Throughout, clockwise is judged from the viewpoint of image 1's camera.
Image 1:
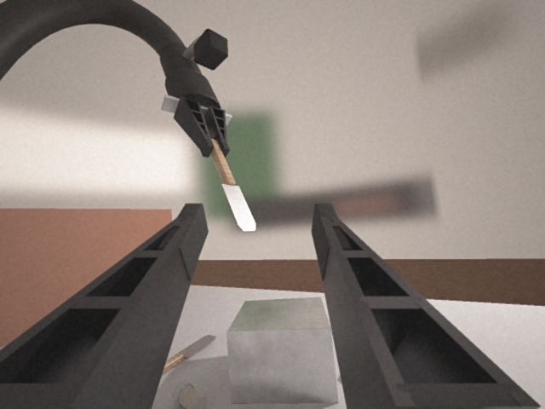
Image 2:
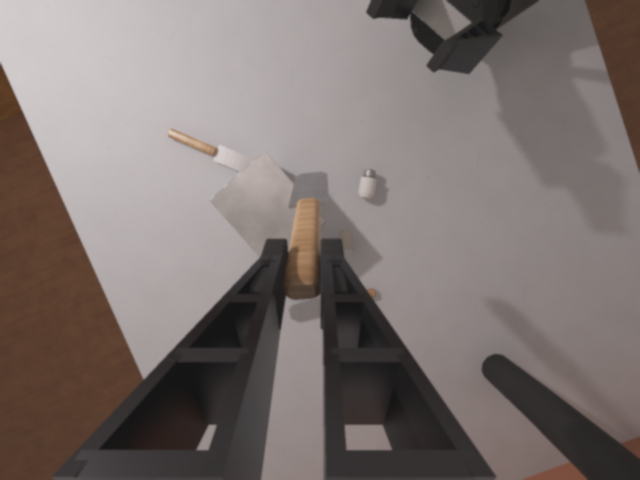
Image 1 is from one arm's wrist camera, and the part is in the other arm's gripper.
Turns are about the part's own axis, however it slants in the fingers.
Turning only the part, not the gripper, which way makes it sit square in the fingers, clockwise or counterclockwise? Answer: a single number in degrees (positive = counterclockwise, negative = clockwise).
+5.8
